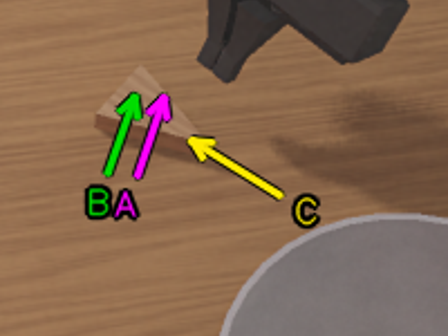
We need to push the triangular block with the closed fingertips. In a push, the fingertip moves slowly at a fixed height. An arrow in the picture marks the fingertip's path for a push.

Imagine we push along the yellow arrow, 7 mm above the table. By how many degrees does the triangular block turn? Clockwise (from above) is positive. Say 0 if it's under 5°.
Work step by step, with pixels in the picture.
The push goes from (280, 195) to (192, 140).
In the picture, it goes mostly left.
The center of mass is at (147, 113).
The push's line passes through the center of mass.
Pushing left, through the center of mass, slides it with almost no turn.
Answer: 0
